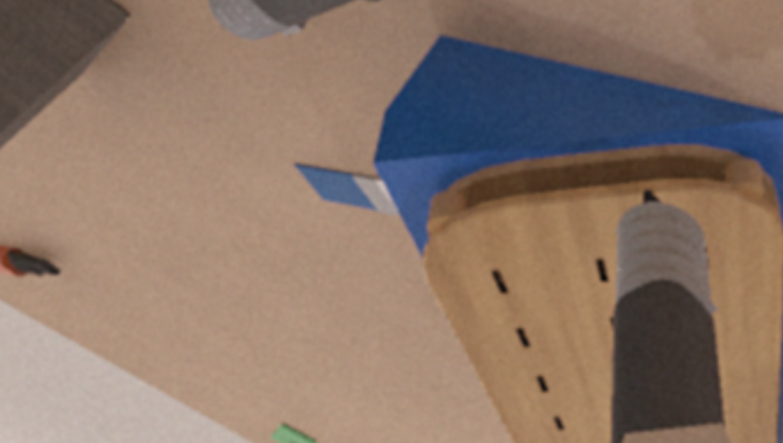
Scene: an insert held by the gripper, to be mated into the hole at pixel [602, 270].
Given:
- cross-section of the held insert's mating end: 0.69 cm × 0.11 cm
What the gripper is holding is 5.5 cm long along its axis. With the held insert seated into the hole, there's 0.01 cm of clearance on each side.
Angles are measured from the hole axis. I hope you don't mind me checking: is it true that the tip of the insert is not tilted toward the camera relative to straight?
Yes

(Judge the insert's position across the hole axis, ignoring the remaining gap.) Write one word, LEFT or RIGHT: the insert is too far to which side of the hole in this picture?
RIGHT

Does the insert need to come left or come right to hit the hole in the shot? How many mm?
Left, 8.1 mm

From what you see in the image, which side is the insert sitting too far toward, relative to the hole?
The right

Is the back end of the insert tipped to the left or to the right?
left

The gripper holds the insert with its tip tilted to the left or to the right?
The tip is tilted to the right.

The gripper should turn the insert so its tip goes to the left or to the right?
So the tip goes to the left.

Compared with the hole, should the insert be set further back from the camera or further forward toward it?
Further back

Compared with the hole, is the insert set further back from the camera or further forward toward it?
Further forward

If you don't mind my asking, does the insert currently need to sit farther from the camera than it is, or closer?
farther

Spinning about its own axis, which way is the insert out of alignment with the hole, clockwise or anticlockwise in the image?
It's out anticlockwise.
